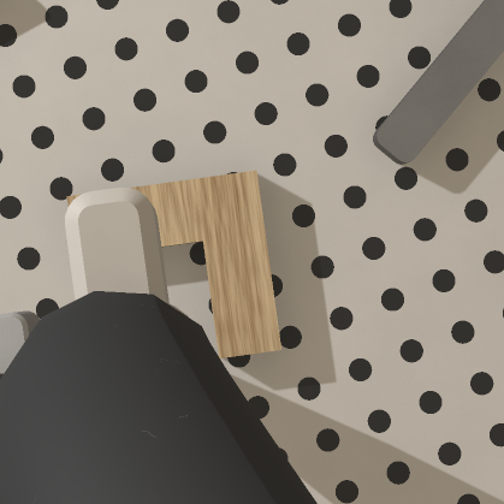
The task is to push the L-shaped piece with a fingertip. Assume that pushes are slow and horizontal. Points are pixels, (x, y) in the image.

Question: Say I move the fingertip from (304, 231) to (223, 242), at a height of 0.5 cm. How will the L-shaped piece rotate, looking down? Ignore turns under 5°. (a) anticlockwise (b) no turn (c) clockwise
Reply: b
